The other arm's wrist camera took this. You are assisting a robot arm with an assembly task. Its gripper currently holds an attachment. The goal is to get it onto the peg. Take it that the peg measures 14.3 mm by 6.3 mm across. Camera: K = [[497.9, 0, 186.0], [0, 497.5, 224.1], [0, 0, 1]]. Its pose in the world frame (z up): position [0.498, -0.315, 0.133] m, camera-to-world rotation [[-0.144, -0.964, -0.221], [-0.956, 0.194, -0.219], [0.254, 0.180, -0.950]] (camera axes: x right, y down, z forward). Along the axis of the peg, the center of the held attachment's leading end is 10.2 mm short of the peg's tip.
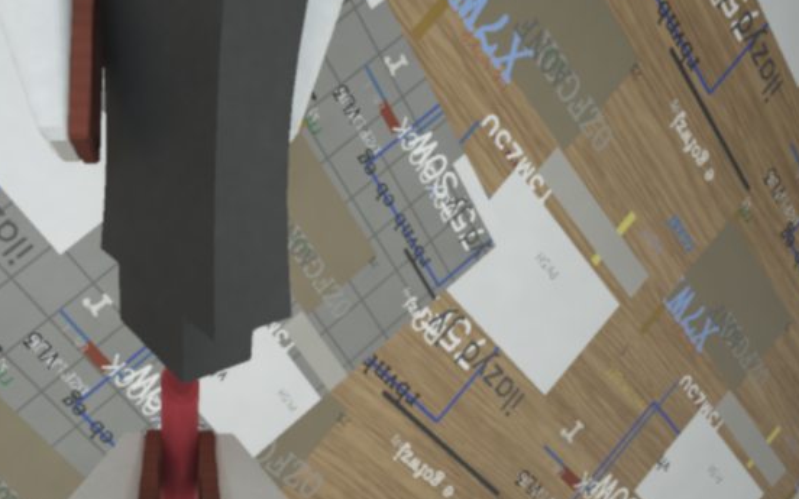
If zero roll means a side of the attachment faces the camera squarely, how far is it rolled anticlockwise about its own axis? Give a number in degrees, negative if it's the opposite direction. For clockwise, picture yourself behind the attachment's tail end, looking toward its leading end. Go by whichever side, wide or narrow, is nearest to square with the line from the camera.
31

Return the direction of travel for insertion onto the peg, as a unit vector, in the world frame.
[-0.99, 0.16, -0.01]

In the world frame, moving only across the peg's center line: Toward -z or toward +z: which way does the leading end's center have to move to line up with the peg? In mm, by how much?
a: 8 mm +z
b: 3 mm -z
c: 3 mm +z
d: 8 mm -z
d

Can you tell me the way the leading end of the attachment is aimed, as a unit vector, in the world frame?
[-0.98, 0.13, -0.13]

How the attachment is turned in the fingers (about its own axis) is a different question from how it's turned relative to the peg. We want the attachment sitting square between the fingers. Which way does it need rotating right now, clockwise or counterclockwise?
It needs rotating clockwise, by 29°.

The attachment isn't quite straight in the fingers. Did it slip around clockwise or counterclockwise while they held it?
It slipped around counterclockwise, 29 degrees.

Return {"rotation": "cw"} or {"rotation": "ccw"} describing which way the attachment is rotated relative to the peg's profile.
{"rotation": "ccw"}

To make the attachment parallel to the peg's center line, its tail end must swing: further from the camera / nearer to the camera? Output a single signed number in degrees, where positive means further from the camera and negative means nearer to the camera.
7

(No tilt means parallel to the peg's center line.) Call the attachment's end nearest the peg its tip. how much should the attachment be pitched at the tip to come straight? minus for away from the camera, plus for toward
+7°

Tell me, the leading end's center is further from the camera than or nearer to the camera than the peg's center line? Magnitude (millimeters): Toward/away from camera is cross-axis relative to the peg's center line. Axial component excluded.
9 mm nearer

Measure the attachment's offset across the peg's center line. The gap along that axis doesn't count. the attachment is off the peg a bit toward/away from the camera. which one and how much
toward, 9 mm
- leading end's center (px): [181, 338]
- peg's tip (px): [180, 375]
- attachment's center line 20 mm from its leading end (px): [183, 202]
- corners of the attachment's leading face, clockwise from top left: [118, 319], [180, 302], [253, 360], [182, 386]
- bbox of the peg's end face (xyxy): [166, 358, 194, 395]
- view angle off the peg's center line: 62°
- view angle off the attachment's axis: 59°
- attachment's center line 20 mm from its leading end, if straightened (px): [183, 198]
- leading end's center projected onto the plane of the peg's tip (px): [180, 404]
